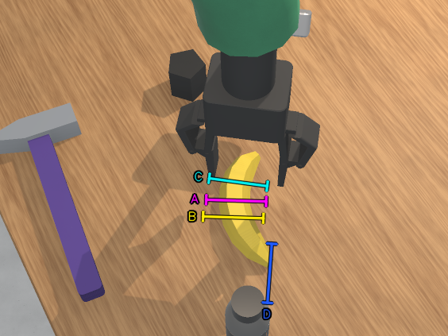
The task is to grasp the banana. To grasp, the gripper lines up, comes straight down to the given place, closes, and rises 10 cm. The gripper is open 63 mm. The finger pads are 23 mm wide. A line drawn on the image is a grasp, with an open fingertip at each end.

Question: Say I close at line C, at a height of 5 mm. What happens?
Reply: It's held firmly, and lifts cleanly.
